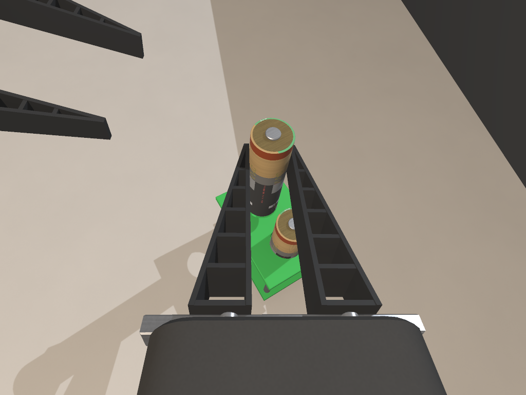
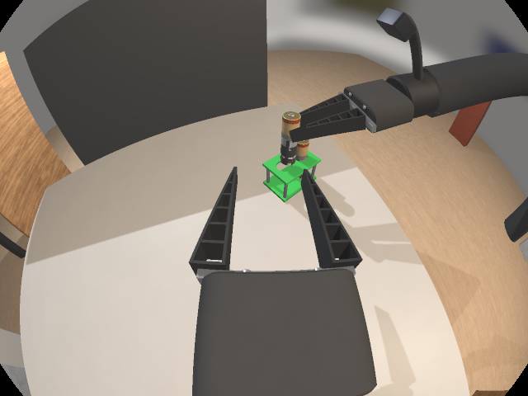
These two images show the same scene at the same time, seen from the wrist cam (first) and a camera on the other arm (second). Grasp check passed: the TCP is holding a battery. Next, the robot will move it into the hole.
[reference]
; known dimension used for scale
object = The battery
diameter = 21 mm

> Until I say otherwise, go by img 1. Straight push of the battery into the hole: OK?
Not yet. Move the battery 4.4 mm to the far side. Then push it straight in.
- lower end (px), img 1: (261, 202)
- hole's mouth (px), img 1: (261, 203)
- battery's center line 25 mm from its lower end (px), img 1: (264, 183)
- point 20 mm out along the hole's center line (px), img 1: (263, 189)
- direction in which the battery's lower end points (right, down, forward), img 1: [-0.07, 0.47, 0.88]
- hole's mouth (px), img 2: (284, 165)
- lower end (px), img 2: (287, 160)
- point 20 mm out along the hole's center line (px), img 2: (284, 155)
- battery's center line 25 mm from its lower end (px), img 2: (289, 145)
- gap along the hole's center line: 10.4 mm
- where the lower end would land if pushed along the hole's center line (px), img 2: (287, 165)
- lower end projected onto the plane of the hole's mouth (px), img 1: (260, 208)
